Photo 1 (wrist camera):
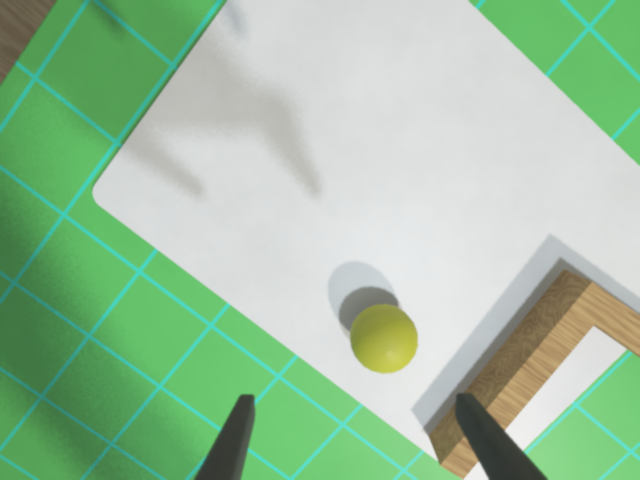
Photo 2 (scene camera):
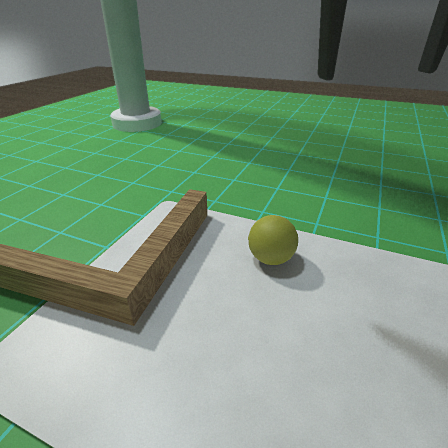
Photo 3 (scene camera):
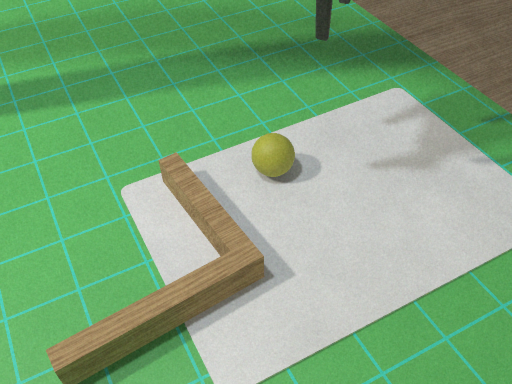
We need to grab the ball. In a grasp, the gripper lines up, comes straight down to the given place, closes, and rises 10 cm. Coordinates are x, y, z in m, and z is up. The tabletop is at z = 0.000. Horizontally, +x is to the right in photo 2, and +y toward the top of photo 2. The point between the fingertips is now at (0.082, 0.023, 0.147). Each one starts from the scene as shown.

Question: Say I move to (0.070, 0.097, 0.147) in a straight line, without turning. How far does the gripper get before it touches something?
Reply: All the way

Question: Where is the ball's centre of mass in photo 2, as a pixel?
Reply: (273, 240)

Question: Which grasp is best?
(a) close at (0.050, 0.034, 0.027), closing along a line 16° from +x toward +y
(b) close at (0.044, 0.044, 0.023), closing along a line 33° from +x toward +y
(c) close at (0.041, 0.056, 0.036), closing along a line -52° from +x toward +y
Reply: (b)

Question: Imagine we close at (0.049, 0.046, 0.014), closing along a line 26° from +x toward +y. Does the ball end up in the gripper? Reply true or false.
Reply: true

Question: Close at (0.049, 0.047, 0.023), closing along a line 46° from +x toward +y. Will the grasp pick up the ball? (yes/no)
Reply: yes
